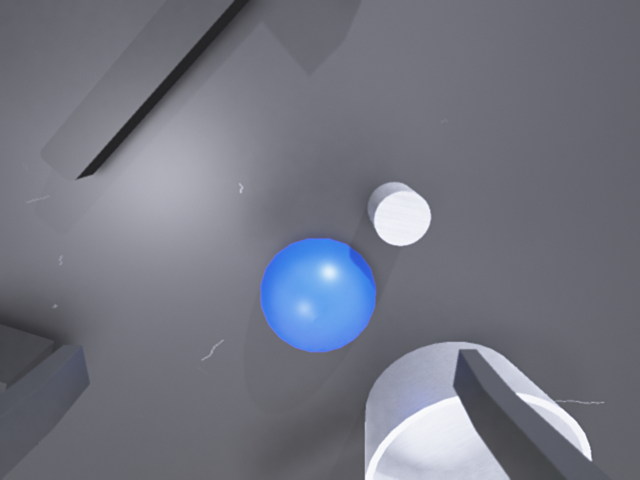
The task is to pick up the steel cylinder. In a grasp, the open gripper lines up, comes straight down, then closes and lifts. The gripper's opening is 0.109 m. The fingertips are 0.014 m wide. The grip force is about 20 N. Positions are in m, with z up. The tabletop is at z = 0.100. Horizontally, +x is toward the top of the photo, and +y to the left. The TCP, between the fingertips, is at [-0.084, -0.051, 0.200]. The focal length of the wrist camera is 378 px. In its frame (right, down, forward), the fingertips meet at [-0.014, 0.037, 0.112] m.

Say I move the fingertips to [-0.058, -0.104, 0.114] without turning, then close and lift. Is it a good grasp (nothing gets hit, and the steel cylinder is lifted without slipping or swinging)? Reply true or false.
true
